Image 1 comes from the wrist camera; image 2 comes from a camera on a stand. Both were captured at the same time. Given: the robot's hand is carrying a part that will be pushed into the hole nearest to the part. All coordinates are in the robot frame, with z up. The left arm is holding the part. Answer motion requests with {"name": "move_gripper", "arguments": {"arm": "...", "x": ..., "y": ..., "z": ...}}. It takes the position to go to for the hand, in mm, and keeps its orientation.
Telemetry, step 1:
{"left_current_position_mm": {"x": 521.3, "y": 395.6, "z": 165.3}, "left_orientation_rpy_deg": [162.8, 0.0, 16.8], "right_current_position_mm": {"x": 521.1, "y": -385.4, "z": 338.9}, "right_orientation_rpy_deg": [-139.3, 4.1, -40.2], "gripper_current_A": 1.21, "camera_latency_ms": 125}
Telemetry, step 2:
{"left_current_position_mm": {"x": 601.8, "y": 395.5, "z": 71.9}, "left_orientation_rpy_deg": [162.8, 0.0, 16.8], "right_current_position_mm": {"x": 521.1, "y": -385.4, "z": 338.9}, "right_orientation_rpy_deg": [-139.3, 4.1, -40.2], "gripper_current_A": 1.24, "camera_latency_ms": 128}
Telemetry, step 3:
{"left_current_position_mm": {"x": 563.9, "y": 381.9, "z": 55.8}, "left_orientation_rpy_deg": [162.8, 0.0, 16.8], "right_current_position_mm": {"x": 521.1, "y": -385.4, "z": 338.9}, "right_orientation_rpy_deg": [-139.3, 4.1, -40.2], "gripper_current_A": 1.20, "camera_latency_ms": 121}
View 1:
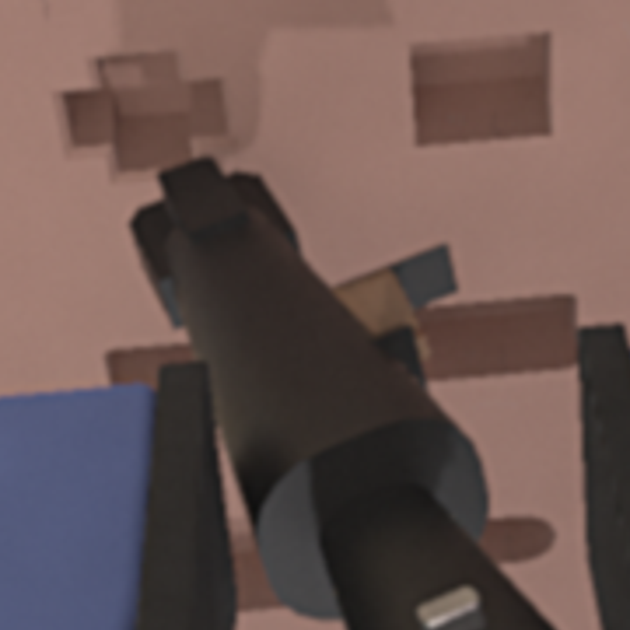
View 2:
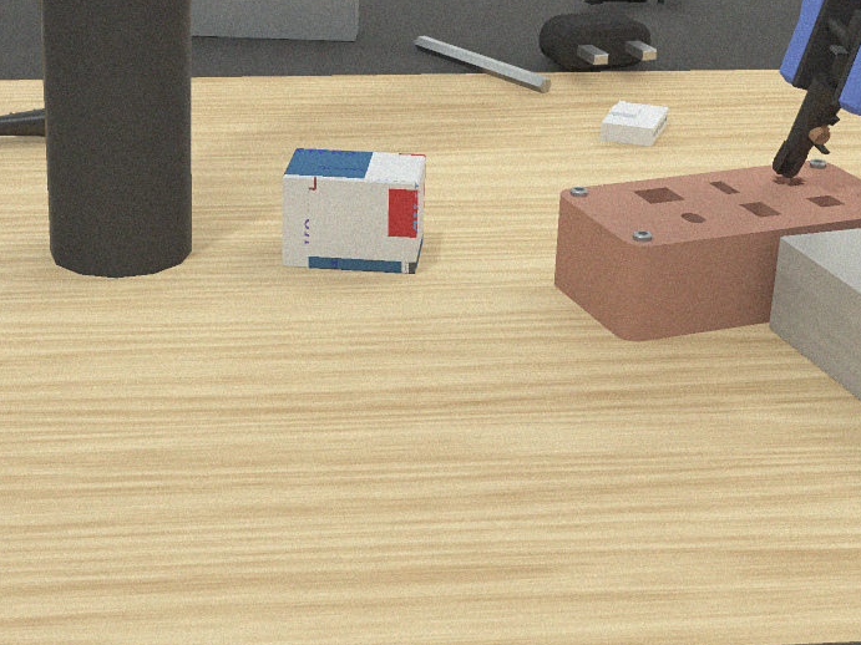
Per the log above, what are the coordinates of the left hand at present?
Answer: {"x": 563.9, "y": 381.9, "z": 55.8}

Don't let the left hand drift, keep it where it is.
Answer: {"name": "move_gripper", "arguments": {"arm": "left", "x": 563.9, "y": 381.9, "z": 55.8}}

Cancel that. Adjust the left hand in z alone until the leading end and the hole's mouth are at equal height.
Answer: {"name": "move_gripper", "arguments": {"arm": "left", "x": 563.9, "y": 381.9, "z": 52.2}}
